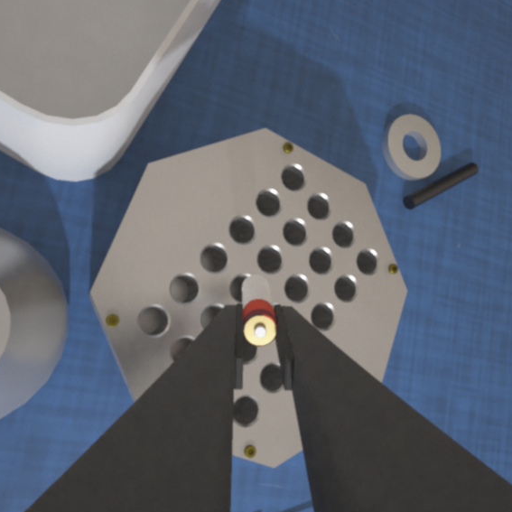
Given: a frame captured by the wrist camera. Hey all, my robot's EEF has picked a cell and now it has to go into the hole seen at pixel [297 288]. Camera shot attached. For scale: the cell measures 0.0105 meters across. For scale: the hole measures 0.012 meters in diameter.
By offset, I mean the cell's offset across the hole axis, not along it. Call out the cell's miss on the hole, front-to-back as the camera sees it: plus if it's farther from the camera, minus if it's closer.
-29.5 mm

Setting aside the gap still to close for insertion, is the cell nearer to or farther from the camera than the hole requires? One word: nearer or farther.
nearer

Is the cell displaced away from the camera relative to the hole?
No

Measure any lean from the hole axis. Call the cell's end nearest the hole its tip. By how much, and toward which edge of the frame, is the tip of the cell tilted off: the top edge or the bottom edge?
18° toward the top edge

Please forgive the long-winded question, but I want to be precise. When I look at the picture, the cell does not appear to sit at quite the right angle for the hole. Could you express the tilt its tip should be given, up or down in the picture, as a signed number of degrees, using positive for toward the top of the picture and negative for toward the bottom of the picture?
-18°

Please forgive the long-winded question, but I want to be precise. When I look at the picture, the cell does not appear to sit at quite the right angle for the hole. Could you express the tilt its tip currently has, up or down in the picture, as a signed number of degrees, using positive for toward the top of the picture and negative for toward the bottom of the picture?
+18°

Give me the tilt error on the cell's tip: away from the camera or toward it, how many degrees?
Away from the camera, 22°

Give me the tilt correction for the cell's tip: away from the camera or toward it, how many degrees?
Toward the camera, 22°
